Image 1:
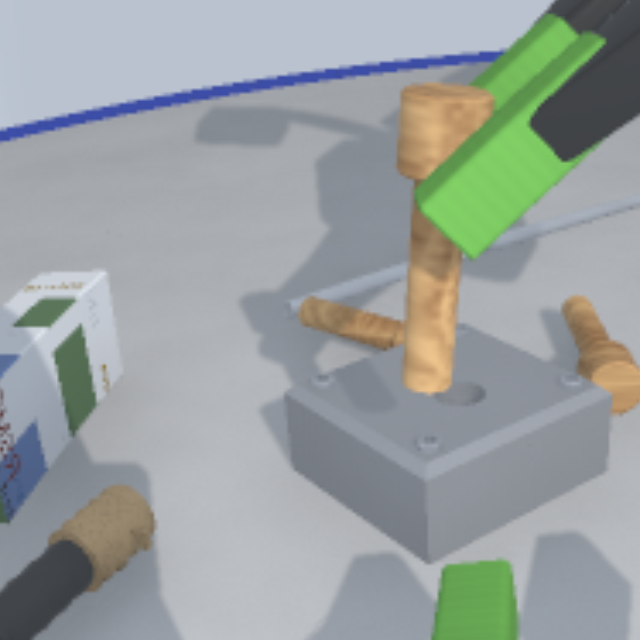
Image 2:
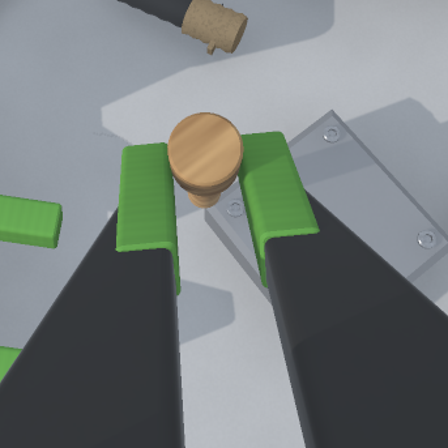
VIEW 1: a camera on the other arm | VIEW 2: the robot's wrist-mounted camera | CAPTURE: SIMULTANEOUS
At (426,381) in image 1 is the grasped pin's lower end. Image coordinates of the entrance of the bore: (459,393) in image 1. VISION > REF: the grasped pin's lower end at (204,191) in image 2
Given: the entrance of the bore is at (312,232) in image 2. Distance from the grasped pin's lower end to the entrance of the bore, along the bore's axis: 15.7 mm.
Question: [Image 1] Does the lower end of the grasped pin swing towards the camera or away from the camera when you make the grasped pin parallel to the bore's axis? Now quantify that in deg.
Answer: Away, 1°
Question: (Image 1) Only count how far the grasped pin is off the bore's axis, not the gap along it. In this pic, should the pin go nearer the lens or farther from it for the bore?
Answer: Farther
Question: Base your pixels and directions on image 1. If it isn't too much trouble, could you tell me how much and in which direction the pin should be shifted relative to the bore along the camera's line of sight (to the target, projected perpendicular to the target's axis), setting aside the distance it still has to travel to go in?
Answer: 26 mm away from the camera
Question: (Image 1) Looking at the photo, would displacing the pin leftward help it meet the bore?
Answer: No
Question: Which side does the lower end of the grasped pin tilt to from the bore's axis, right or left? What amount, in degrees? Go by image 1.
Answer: Left, 5°
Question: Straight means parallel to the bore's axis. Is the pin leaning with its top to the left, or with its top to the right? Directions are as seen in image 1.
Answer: Top to the right
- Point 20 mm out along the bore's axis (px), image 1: (458,290)
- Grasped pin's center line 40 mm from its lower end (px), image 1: (445,119)
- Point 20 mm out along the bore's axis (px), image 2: (325,214)
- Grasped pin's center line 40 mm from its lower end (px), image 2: (205,153)
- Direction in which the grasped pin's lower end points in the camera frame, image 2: [0.05, 0.27, 0.96]
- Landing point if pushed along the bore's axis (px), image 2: (204,207)
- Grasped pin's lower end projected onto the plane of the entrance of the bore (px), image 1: (429,470)
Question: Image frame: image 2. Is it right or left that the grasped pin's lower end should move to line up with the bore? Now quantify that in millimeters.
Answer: Right, 26 mm
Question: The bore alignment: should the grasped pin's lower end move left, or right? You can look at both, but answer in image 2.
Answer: Right
